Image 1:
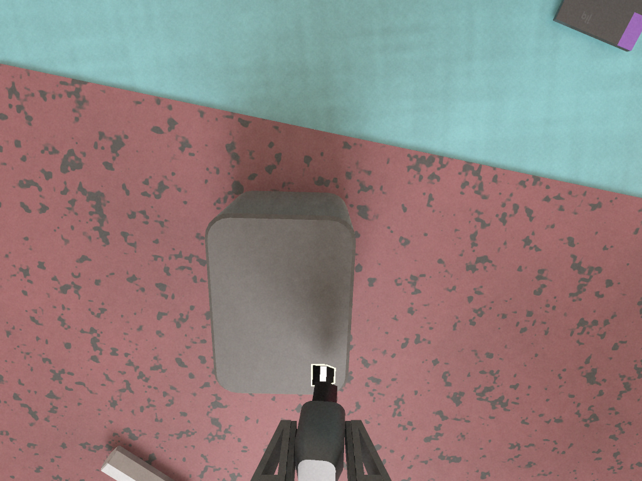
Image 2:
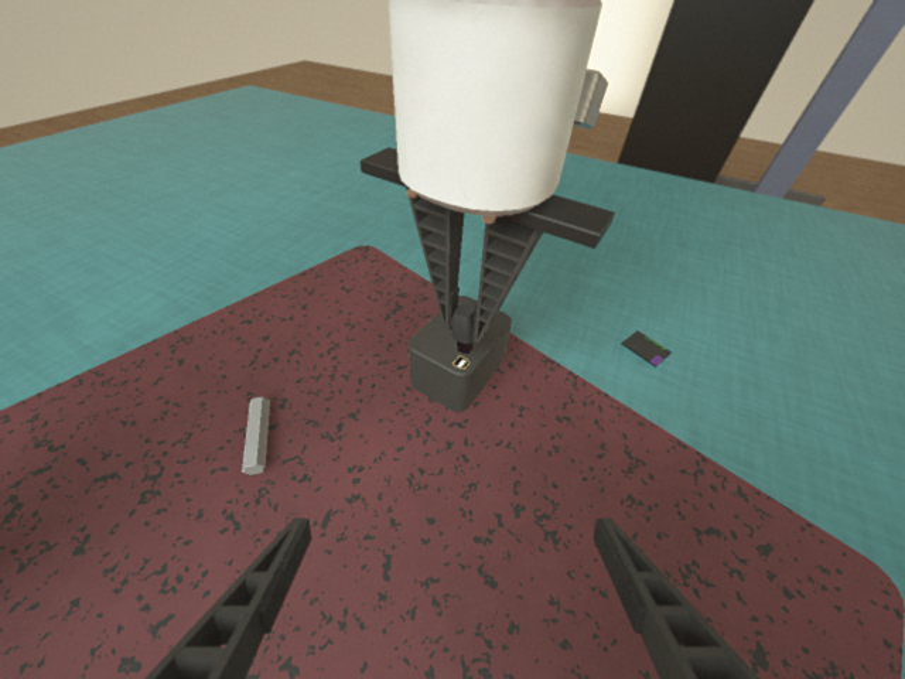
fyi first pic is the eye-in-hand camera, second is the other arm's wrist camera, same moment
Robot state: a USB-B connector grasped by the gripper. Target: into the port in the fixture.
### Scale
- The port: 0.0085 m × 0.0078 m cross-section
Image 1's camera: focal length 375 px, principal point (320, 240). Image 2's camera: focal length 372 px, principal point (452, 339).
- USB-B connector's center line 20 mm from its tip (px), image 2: (465, 324)
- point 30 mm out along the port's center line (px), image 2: (464, 328)
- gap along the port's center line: 11.2 mm
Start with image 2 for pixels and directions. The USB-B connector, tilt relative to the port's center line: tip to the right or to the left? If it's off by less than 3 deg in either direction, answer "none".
right
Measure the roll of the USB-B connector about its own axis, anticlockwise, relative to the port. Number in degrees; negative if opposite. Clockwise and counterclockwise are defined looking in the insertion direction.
+1.5
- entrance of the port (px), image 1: (323, 375)
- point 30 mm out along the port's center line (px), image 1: (323, 443)
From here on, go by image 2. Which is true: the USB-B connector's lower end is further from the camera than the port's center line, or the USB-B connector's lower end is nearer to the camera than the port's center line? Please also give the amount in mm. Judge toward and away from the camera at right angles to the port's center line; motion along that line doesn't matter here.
1.4 mm further
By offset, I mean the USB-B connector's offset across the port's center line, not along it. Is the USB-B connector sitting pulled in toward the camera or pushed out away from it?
Pushed out away from the camera, 1.4 mm.
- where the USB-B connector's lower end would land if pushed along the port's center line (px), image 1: (325, 370)
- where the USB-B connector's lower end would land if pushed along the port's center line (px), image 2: (464, 361)
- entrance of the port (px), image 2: (461, 362)
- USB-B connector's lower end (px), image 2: (465, 349)
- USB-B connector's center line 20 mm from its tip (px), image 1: (320, 441)
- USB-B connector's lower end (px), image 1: (326, 392)
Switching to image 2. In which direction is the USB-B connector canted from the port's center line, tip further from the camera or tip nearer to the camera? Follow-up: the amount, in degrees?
2.1 deg nearer
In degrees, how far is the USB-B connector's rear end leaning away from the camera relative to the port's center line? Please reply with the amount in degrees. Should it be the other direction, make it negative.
+2.1
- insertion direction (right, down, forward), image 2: [-0.04, 0.69, 0.72]
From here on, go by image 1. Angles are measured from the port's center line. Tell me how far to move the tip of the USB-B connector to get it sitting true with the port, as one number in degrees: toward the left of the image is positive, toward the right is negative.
5.3°
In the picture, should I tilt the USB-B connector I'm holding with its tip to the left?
Yes
